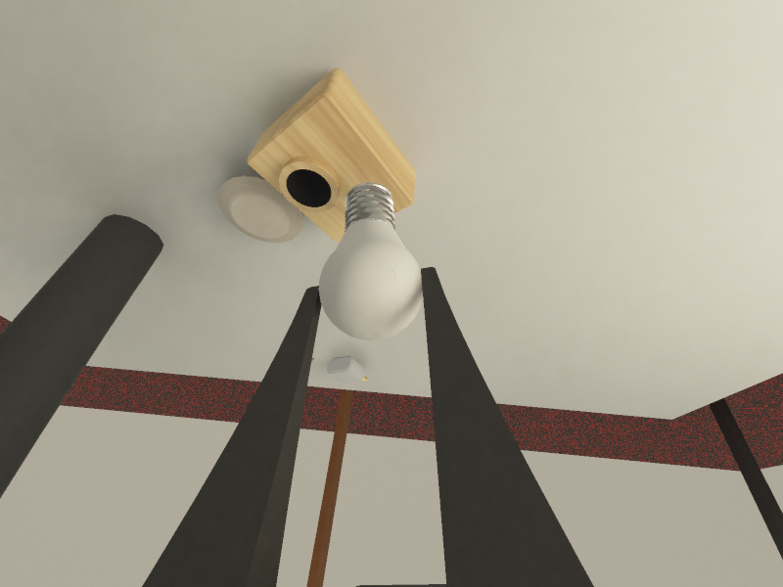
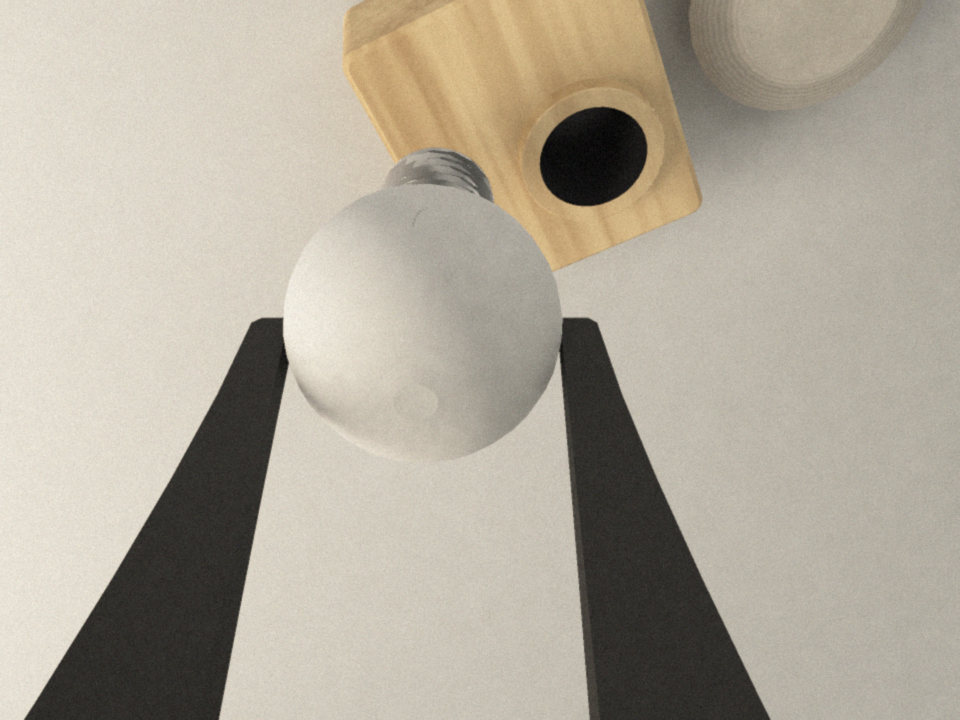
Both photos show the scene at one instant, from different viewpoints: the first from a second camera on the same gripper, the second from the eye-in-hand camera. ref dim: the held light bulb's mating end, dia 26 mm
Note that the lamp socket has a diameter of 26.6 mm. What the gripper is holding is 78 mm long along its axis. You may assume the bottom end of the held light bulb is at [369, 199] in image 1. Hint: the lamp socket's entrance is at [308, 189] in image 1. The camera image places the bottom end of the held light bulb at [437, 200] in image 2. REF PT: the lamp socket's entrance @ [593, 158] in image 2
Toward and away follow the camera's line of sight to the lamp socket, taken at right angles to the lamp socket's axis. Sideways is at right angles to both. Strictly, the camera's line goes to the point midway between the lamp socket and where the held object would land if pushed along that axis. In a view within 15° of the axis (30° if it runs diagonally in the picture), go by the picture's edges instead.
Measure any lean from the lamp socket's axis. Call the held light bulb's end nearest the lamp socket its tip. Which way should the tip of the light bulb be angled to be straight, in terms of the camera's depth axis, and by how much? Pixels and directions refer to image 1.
Away from the camera, 3°
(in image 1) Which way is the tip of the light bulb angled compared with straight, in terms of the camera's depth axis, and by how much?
Toward the camera, 3°
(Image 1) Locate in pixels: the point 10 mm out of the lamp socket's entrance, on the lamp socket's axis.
[304, 200]
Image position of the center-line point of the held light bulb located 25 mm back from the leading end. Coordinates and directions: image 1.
[370, 236]
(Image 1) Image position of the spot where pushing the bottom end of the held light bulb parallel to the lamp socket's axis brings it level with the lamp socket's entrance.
[373, 181]
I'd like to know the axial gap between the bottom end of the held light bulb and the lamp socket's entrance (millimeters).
17
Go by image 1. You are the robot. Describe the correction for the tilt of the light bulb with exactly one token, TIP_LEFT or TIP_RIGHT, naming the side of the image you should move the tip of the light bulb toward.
TIP_RIGHT
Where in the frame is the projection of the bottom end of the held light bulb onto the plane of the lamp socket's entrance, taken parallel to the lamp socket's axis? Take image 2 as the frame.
[432, 164]
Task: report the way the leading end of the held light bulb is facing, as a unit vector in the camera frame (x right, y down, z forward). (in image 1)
[-0.05, -0.86, 0.50]
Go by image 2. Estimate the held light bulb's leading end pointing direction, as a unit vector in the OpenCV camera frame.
[0.00, -0.54, 0.84]
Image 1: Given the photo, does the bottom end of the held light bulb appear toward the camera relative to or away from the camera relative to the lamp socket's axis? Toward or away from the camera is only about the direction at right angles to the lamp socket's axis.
toward
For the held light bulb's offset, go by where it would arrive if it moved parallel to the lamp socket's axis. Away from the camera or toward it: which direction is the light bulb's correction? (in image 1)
Away from the camera.
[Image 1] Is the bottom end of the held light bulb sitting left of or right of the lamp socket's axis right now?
right
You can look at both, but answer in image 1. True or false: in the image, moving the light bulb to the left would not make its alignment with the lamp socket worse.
True
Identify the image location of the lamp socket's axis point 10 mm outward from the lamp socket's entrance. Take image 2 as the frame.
[602, 178]
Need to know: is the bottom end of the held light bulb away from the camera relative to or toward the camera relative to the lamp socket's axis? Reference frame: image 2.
toward
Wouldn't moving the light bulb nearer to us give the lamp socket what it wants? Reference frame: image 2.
No
